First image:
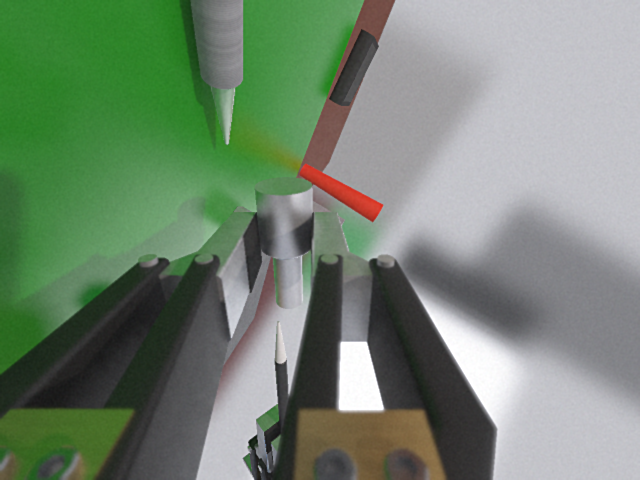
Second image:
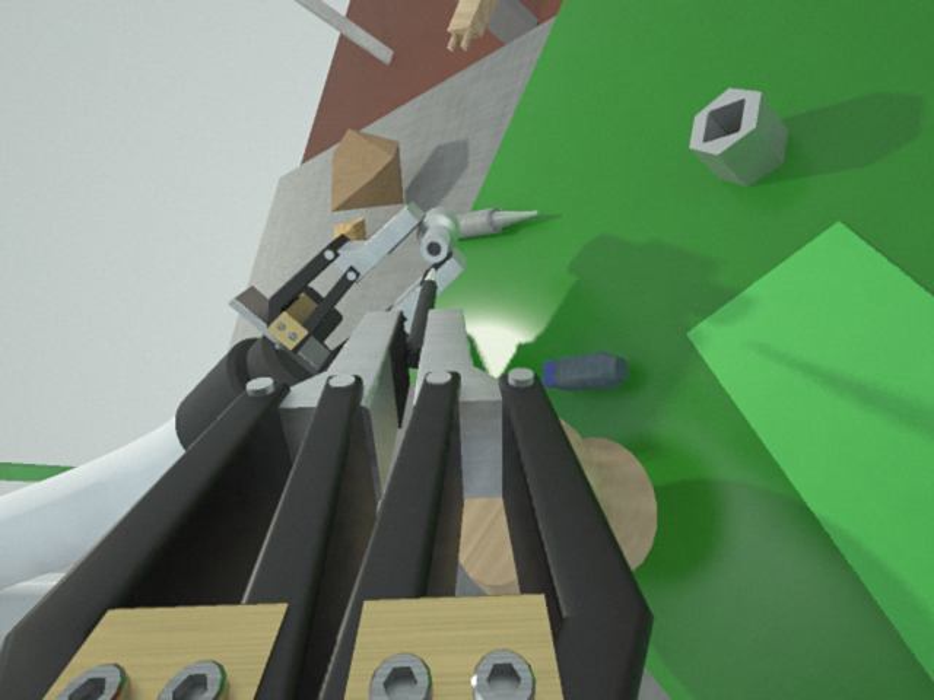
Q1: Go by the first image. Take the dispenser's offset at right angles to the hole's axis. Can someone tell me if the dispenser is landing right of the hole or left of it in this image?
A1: It's landing left of it.
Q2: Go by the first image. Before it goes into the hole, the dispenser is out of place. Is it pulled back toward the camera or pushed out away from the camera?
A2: Pulled back
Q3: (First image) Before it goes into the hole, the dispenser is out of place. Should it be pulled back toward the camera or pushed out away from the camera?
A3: Pushed out
